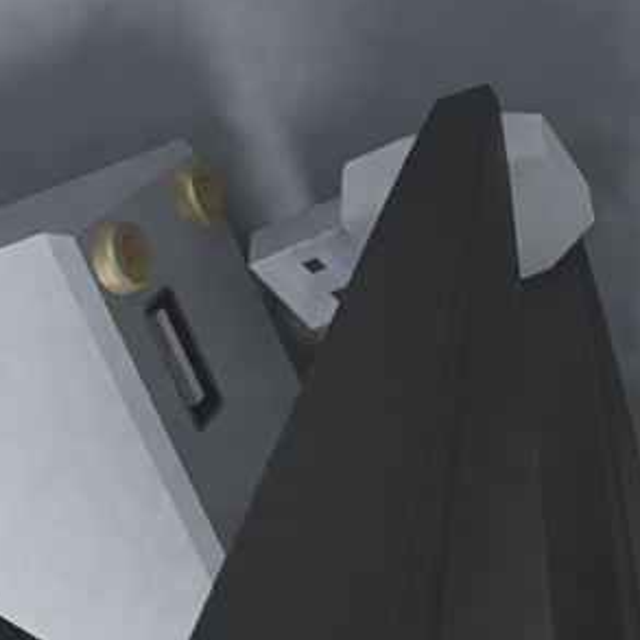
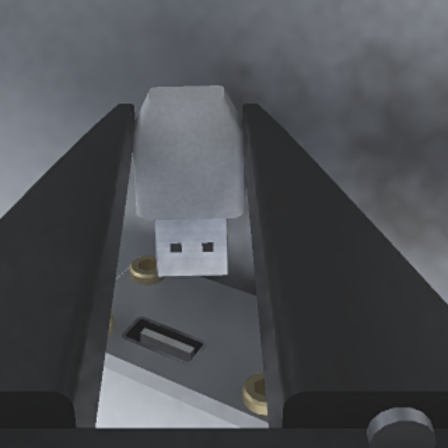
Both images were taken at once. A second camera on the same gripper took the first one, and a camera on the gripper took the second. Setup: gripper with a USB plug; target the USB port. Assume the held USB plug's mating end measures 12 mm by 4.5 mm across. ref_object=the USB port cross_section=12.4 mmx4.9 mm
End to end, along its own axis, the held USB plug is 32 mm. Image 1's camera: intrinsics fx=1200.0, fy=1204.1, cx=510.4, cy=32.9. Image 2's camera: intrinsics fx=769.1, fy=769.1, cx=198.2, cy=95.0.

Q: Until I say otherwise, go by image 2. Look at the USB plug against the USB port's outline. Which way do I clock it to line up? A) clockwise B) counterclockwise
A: A
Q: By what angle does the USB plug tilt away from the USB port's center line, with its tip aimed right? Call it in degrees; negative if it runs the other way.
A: 0.9
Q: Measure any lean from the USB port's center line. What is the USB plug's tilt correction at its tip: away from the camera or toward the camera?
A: The tip needs 3.0° away from the camera.
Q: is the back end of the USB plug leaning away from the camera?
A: yes
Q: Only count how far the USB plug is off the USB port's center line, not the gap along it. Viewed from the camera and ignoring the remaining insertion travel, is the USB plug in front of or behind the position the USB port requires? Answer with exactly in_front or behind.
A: behind
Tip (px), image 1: (281, 281)
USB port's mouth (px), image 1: (183, 357)
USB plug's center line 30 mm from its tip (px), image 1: (545, 177)
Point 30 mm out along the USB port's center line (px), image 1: (466, 266)
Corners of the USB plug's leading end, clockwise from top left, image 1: (250, 231), (313, 296), (311, 331), (246, 265)
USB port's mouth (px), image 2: (164, 339)
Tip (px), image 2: (193, 269)
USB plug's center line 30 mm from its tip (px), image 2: (187, 106)
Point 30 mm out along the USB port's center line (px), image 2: (158, 180)
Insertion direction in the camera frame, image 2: [0.01, 0.91, 0.41]
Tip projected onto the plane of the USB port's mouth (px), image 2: (193, 299)
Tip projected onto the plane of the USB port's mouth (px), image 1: (227, 299)
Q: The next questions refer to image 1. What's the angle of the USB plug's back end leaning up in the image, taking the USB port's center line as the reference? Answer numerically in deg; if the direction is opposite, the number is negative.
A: 2.8
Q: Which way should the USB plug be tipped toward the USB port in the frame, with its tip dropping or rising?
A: rising
